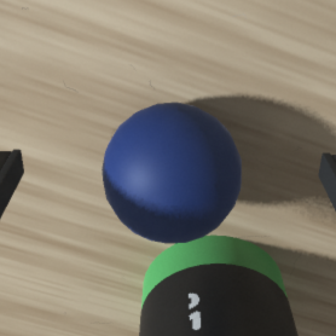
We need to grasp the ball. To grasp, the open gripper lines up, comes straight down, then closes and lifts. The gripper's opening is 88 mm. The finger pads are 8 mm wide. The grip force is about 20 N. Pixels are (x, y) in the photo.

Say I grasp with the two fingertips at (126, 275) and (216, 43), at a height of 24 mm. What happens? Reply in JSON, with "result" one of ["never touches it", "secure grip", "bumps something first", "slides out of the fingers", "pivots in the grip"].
{"result": "secure grip"}
